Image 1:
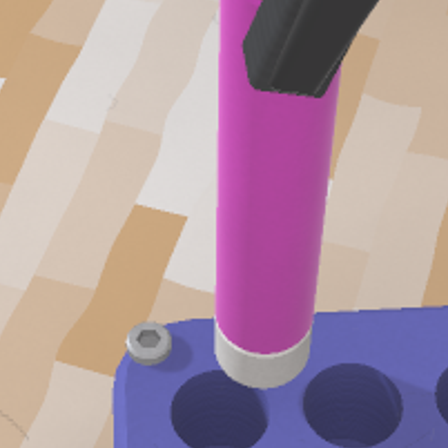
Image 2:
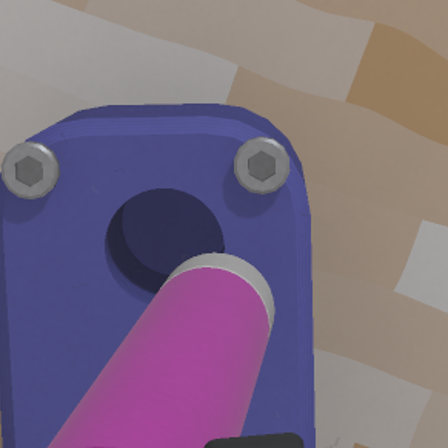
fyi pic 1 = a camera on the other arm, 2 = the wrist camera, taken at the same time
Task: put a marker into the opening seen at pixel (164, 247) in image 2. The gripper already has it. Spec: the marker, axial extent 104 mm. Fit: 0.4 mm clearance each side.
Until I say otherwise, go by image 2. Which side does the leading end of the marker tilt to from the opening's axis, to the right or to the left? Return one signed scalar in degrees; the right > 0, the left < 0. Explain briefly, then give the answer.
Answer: Leading end at (217, 308)
50 mm back along its center line: (158, 429)
If it were straight, that would be at (195, 426)
The difference has a component of 37.2 px to the left
At about 12.34 px/mm, that's 37.2 / 12.34 = 3.0 mm
Its rear end leans asin(3.0 / 50) = 3° that way, so its leading end points to the right
Final answer: +3
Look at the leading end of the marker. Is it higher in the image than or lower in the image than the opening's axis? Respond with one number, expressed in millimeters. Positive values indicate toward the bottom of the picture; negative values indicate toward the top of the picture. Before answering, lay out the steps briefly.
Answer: Leading end at (217, 308), opening at (164, 247)
Gap along the axis ≈ 5.7 mm
Pushed straight in, it lands at (219, 299)
Its miss has a component of 51.6 px toward the bottom of the picture
Scale that way ≈ 8.55 px/mm
Offset = 51.6 / 8.55 = 6.0 mm
Final answer: +6.0
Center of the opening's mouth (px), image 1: (220, 412)
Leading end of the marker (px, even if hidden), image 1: (261, 350)
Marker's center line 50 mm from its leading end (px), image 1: (275, 128)
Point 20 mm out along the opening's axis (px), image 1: (220, 331)
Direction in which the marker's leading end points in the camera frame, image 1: [0.01, 0.56, 0.83]
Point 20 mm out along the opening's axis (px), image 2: (151, 277)
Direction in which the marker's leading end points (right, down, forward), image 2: [0.02, -0.19, 0.98]
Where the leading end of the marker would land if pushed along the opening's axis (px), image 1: (261, 372)
